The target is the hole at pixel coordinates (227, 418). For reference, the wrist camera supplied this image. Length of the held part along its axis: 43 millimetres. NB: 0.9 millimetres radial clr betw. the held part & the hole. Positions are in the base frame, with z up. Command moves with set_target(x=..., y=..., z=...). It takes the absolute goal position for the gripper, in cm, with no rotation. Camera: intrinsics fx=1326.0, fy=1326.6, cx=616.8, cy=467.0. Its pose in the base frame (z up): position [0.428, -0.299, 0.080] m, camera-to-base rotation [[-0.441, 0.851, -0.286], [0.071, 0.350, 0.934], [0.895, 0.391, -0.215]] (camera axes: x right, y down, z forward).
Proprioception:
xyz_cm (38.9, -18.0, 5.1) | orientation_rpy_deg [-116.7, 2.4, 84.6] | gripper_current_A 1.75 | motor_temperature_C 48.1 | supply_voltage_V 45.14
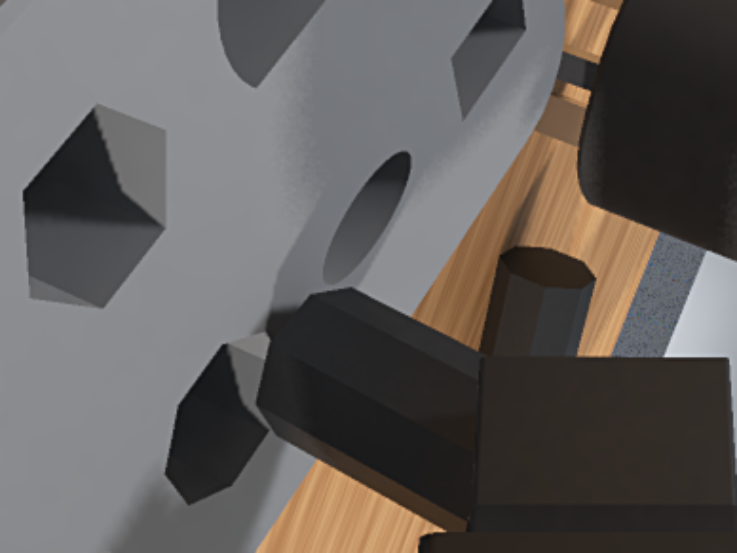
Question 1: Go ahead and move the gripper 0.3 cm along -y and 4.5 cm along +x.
set_target(x=43.4, y=-18.3, z=5.1)
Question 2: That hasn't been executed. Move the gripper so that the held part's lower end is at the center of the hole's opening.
set_target(x=39.8, y=-18.2, z=4.7)
